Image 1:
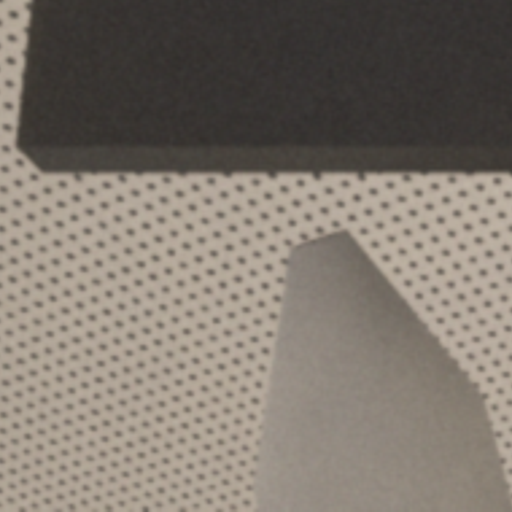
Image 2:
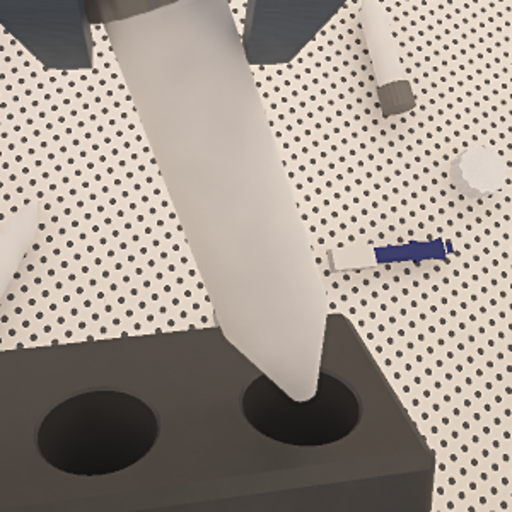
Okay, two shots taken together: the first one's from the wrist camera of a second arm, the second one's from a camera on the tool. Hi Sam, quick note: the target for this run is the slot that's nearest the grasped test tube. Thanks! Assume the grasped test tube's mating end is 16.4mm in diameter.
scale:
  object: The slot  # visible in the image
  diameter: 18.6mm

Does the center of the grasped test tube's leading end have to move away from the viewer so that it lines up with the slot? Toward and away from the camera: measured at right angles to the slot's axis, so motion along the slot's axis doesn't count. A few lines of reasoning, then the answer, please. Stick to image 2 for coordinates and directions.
Image 2: tip at x=303, y=391, slot at x=300, y=401
Image 1: tip at x=318, y=238, slot at x=330, y=165
Let g be the gap along the axis, d the offset away from image 2's camera, and s the offset to the right in image 2
s ≈ 0.4 mm
In image 2 it looks 1.4 mm out along the axis: 0.78 g + 0.63 d = 1.4
In image 1 it looks 5.2 mm out along the axis: 1.0 g - 0.04 d = 5.2
Solving: g = 5.0 mm, d = -4.0 mm
Final answer: yes

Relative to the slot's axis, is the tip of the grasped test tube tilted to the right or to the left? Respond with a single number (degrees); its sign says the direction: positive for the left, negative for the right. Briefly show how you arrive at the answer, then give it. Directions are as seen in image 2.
Tip at x=303, y=391
50 mm back along its center line: x=196, y=98
If it were straight, that would be at x=311, y=79
The difference has a component of 114.1 px to the left
At about 7.45 px/mm, that's 114.1 / 7.45 = 15.3 mm
Its back end leans asin(15.3 / 50) = 18° that way, so its tip points to the right
Final answer: -18

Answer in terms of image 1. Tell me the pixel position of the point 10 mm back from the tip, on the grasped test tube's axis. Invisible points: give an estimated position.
x=354, y=374

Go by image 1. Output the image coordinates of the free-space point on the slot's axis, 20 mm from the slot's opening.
x=312, y=442

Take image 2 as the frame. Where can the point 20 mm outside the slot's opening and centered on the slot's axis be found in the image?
x=303, y=292

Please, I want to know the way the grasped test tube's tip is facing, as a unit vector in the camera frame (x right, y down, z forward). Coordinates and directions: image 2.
[0.33, 0.90, 0.28]

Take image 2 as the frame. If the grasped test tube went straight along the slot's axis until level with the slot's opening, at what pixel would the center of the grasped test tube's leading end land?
x=302, y=419

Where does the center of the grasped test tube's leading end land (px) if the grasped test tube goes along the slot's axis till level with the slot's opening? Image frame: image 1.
x=323, y=168
